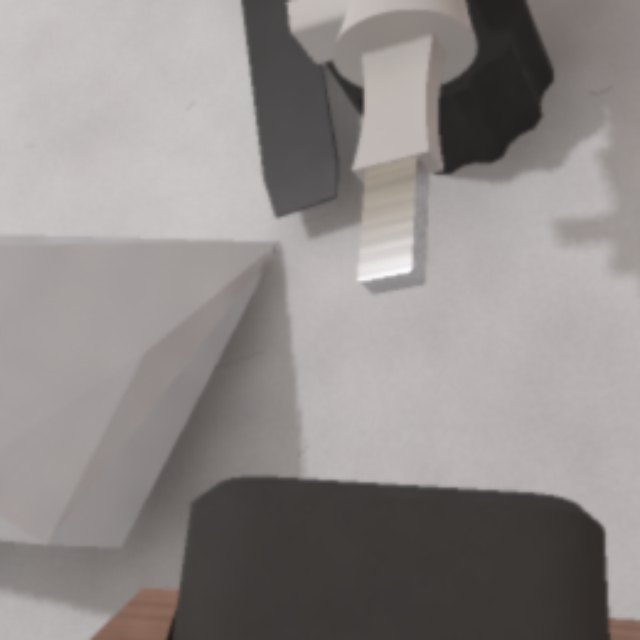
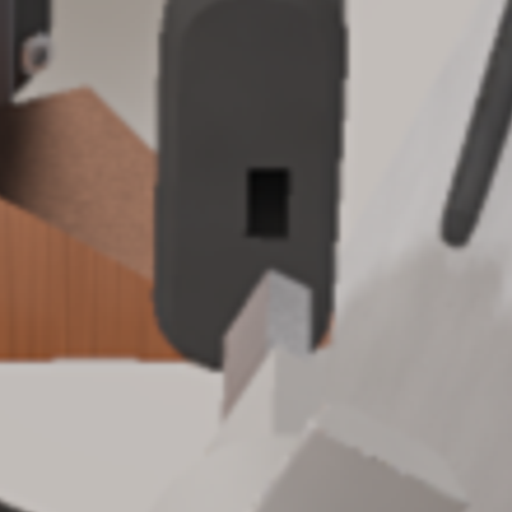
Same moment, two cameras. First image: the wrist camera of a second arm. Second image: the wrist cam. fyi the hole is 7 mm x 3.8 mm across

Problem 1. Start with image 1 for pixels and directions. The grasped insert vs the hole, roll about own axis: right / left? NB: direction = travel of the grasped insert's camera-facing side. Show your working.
Across its tip, its midline runs from (364, 288) to (418, 277)
Matched to the hole, that would run from (361, 281) to (421, 284)
So it's rolled about 28° left
Final answer: left

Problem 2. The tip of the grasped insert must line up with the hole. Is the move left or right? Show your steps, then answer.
Tip at (391, 283), hole at (410, 513)
Gap along the axis ≈ 26.4 mm
Pushed straight in, it lands at (379, 511)
Its miss has a component of 31.4 px left
Scale that way ≈ 9.93 px/mm
Offset = 31.4 / 9.93 = 3.2 mm
Final answer: right

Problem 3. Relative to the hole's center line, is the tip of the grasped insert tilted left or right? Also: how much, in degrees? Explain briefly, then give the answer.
Tip at (391, 283)
30 mm back along its center line: (402, 74)
If it were straight, that would be at (402, 74)
The difference has a component of 0.0 px left
At about 7.94 px/mm, that's 0.0 / 7.94 = 0.0 mm
Its tail end leans asin(0.0 / 30) = 0° that way
Final answer: 0 deg

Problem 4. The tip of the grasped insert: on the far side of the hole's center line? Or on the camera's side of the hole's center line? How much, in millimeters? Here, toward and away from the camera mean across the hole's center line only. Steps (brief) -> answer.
Image 1: tip at (391, 283), hole at (410, 513)
Image 2: tip at (267, 311), hole at (267, 203)
Let g be the gap along the axis, d the offset away from image 1's camera, and s the offset to the right in image 1
s ≈ -3.2 mm
In image 1 it looks 25.1 mm out along the axis: 0.95 g - 0.31 d = 25.1
In image 2 it looks 0.2 mm across the axis (right is positive): 1.0 d - 0.03 s = 0.2
Solving: g = 26.5 mm, d = 0.1 mm
Final answer: far side, 0.1 mm

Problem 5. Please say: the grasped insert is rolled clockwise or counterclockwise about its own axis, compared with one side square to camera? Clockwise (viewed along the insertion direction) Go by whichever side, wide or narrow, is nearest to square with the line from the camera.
clockwise
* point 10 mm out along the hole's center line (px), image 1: (414, 420)
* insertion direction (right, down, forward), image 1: [-0.06, 0.85, -0.53]
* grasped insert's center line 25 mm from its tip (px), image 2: (263, 484)
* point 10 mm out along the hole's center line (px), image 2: (266, 253)
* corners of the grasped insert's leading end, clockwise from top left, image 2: (269, 267), (309, 288), (265, 354), (226, 333)
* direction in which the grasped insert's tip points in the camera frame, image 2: [0.04, -0.38, 0.92]
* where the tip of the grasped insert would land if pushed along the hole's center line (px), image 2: (271, 171)

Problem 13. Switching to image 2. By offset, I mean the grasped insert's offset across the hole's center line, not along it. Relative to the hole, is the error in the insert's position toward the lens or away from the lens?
Toward the lens

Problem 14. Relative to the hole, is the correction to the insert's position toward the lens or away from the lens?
Away from the lens
